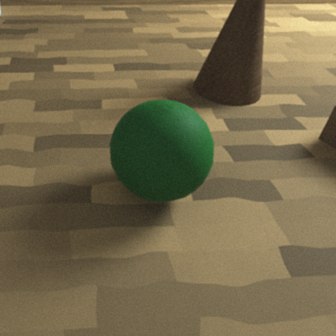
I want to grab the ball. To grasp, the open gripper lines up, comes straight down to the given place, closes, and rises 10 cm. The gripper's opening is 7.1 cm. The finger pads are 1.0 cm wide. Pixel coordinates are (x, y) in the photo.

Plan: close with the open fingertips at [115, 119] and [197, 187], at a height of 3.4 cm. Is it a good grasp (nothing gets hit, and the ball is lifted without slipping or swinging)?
Yes
